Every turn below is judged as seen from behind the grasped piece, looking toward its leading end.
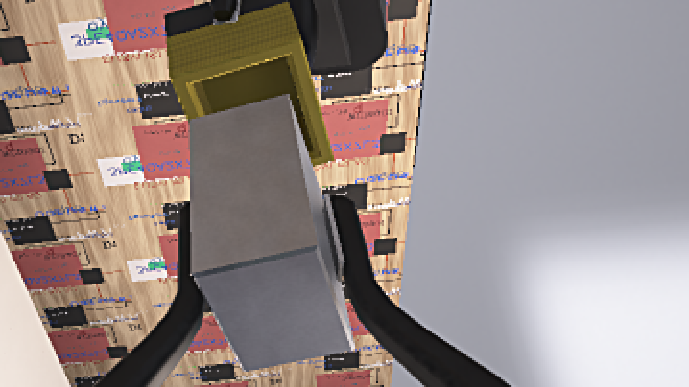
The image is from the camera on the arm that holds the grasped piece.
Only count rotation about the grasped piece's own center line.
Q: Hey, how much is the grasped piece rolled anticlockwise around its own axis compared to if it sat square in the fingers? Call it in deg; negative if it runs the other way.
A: 15.7

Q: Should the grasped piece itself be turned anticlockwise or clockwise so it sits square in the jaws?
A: clockwise

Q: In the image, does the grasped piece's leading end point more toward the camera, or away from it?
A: away
